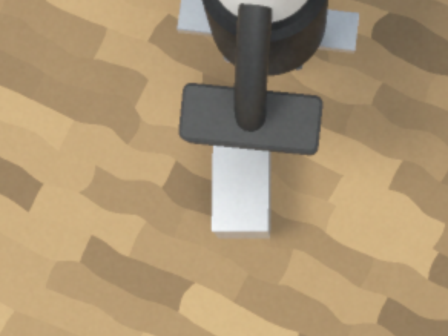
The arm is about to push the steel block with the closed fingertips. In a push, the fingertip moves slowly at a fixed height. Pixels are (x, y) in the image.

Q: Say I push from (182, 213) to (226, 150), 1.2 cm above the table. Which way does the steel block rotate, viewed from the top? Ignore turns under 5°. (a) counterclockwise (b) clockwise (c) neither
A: b
